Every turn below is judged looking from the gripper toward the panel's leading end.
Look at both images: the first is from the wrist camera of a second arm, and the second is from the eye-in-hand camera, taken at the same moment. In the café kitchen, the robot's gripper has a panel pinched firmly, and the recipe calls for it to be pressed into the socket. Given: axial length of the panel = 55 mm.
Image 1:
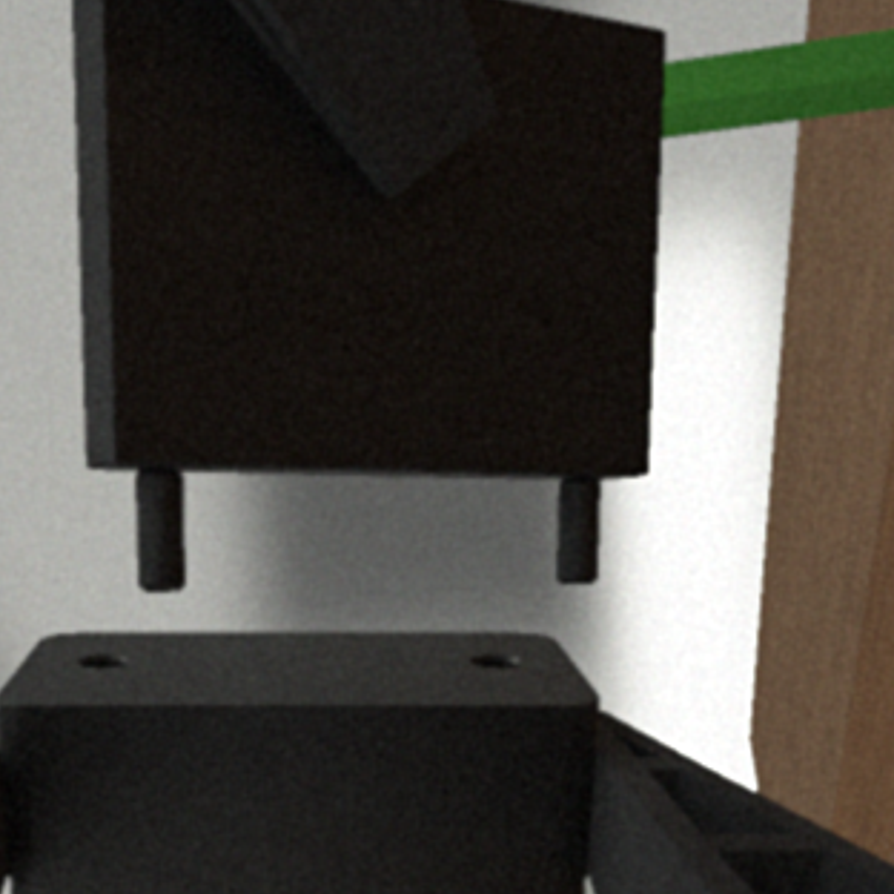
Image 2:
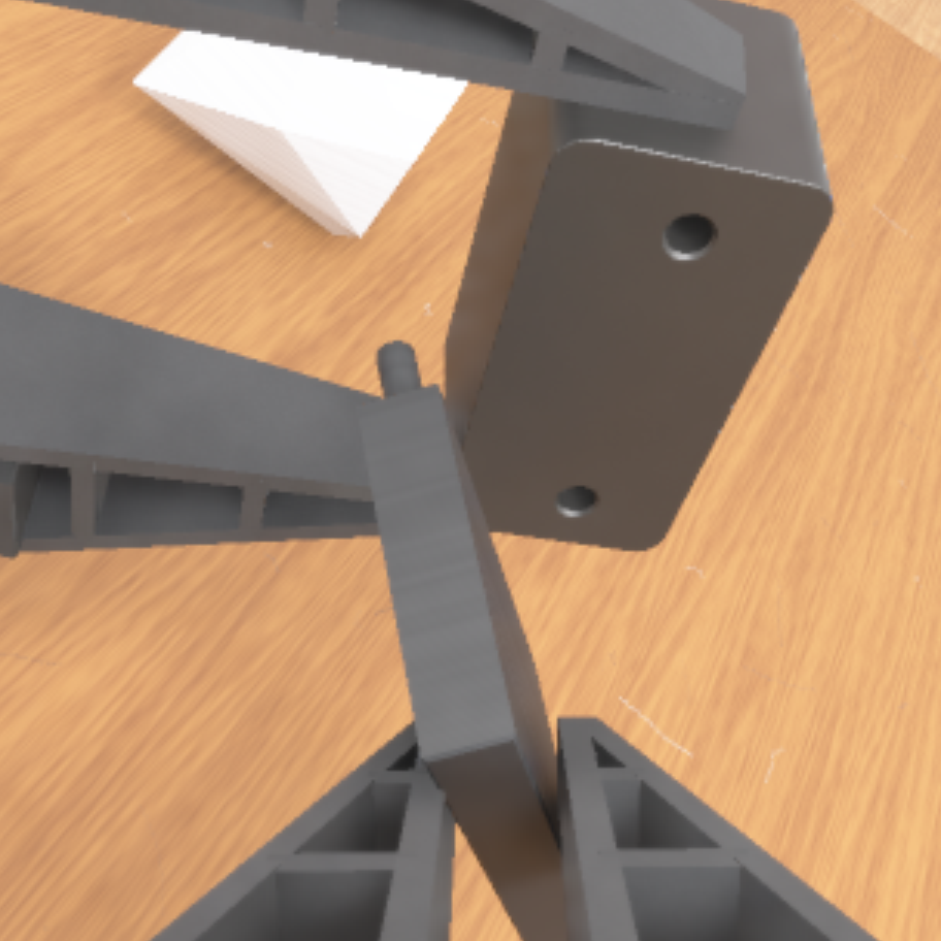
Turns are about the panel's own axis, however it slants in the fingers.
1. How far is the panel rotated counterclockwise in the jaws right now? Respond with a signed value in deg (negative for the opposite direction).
11
